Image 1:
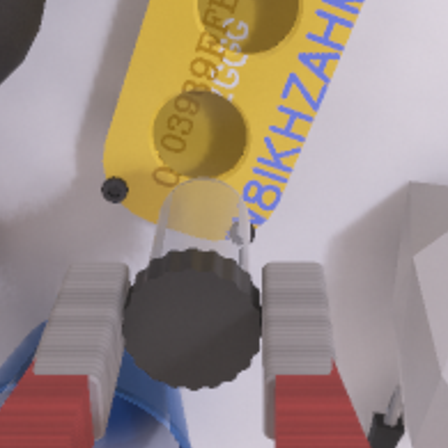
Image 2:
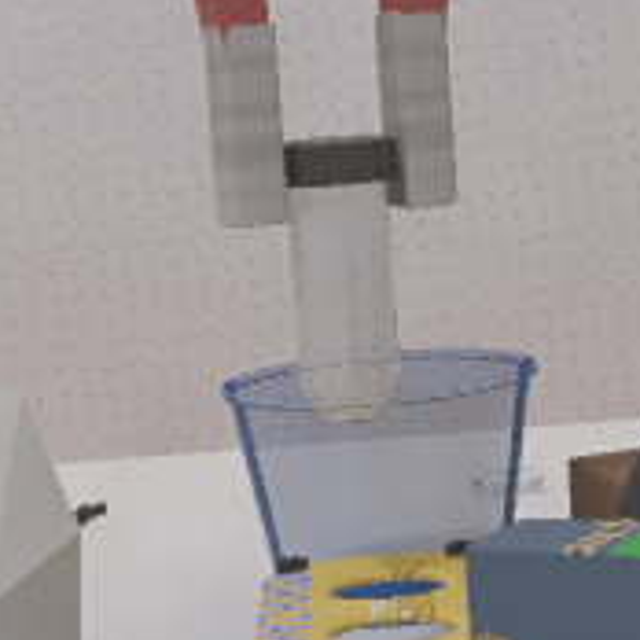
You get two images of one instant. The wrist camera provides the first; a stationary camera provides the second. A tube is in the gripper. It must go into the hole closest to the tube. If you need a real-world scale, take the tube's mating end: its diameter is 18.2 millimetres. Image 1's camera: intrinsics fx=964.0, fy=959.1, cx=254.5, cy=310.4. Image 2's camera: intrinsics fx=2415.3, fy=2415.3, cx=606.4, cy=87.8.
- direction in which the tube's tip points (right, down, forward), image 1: [0.00, -0.49, 0.87]
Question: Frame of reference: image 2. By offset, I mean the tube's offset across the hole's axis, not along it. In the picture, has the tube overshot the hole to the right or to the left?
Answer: It has overshot to the left.
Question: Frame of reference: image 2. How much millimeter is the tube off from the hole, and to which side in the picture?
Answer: 4 mm to the left
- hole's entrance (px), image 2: (388, 583)
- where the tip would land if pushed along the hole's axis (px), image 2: (365, 582)
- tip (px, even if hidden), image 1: (206, 205)
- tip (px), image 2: (353, 421)
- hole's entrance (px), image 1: (199, 137)
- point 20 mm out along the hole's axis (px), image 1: (194, 170)
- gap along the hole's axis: 30 mm
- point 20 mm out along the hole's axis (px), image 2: (380, 474)
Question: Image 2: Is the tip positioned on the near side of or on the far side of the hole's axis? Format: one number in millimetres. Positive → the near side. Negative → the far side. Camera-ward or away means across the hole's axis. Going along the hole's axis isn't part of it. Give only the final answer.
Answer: -3
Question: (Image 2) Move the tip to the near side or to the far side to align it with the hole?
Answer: near side
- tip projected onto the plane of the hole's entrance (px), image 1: (212, 153)
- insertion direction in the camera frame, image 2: [0.07, 1.00, 0.03]
